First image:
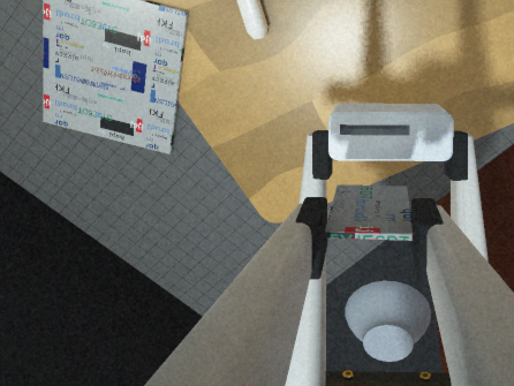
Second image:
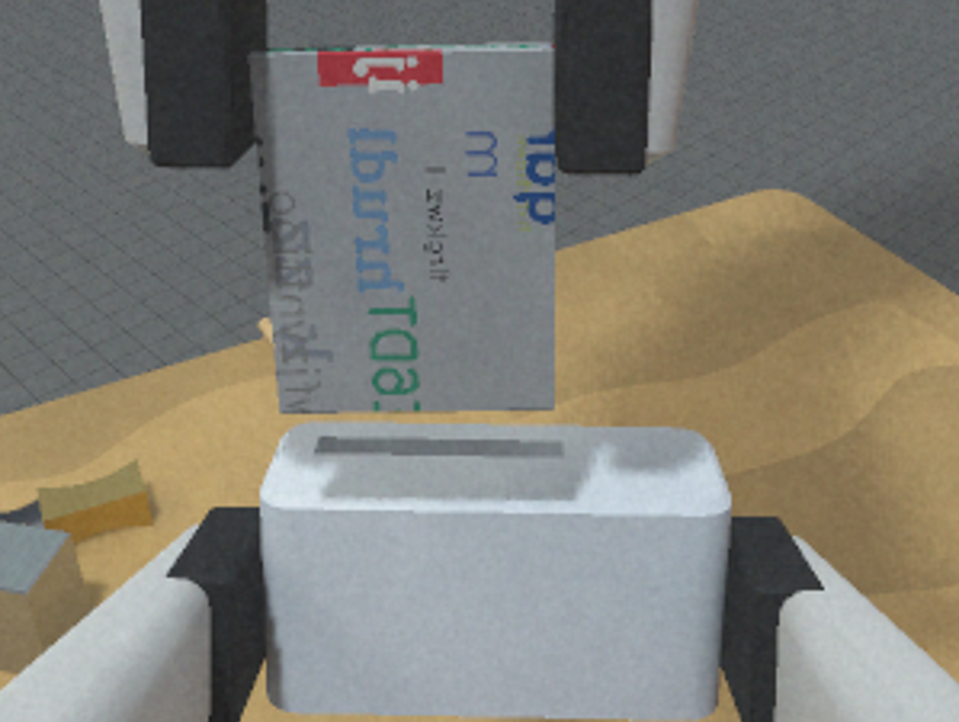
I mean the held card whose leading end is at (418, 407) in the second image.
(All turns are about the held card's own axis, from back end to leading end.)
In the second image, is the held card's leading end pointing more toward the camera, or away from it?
Away
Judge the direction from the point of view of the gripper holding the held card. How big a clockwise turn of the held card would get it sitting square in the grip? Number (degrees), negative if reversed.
0
